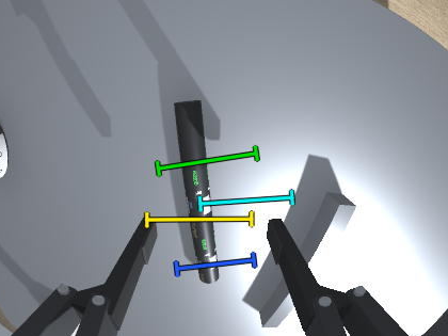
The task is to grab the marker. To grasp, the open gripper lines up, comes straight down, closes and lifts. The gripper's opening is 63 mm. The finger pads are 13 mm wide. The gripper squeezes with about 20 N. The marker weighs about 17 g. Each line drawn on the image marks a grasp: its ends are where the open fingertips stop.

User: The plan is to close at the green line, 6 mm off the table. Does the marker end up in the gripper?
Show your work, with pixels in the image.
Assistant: Open fingertips: (158, 168) and (256, 153)
Way in: clear.
The fingers overlap it by 10 mm from their tips.
Width at the pads: 17 mm
Once gripped, the pads press on it head-on.
Weight: about 17 g
Center of mass: (199, 207), 30 mm horizontally from the middle of where it's gripped
The pads can hold that.
Answer: Yes
